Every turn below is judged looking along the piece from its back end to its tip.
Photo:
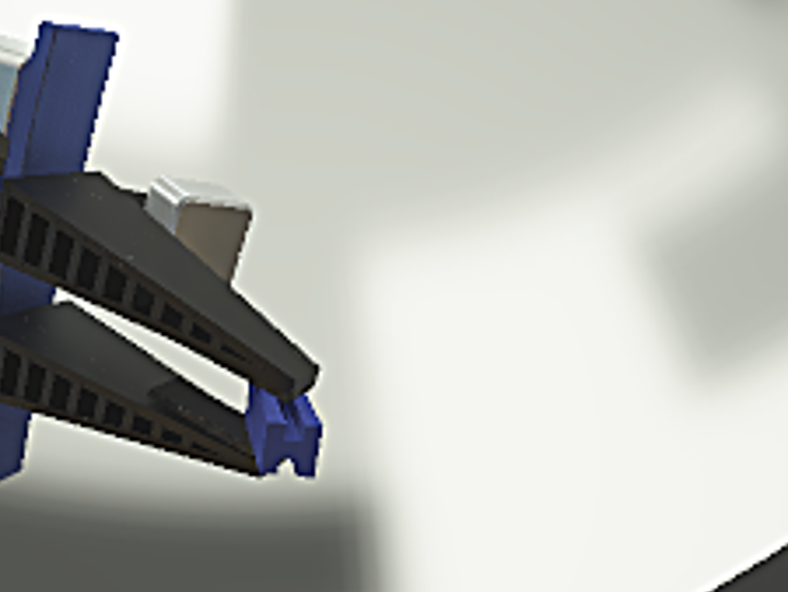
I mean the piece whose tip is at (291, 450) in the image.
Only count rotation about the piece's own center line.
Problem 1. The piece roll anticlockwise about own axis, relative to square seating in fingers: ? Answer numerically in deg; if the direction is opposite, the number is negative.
-9
